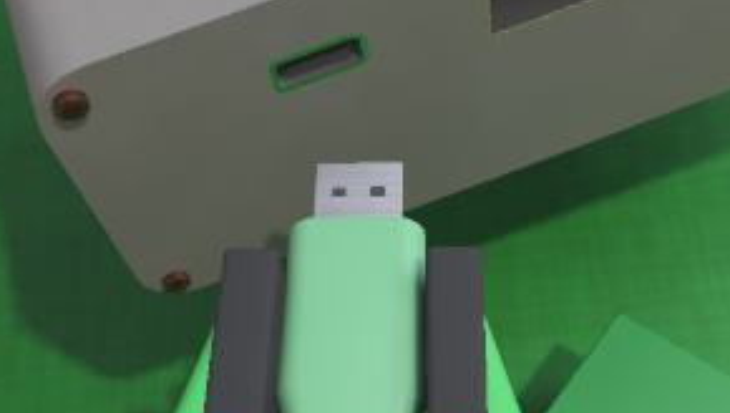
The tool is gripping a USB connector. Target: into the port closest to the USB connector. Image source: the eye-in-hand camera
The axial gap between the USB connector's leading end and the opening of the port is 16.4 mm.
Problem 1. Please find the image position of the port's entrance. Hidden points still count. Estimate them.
[320, 62]
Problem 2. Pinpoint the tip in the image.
[360, 172]
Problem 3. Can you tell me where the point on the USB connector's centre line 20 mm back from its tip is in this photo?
[355, 284]
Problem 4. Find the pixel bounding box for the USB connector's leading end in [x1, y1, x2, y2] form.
[316, 161, 403, 184]
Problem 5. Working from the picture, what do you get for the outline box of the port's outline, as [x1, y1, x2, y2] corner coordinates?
[274, 35, 363, 88]
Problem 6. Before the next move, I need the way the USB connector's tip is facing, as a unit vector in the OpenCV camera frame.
[0.00, -0.80, 0.60]
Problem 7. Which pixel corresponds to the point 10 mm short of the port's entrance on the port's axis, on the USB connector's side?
[342, 113]
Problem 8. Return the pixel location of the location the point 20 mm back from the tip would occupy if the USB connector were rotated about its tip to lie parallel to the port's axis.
[409, 287]
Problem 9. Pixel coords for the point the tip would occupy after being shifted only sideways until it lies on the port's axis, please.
[357, 148]
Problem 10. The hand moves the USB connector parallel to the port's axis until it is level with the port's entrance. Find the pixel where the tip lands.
[323, 88]
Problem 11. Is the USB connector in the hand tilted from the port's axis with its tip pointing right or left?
Right
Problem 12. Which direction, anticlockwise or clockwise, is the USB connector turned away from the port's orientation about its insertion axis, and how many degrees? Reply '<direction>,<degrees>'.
clockwise,7
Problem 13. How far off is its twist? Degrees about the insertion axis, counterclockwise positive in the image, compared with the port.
-7
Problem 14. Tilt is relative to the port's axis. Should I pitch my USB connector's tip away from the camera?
No.
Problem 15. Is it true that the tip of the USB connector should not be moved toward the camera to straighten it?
No
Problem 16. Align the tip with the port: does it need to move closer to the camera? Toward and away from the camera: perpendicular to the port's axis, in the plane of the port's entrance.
Yes
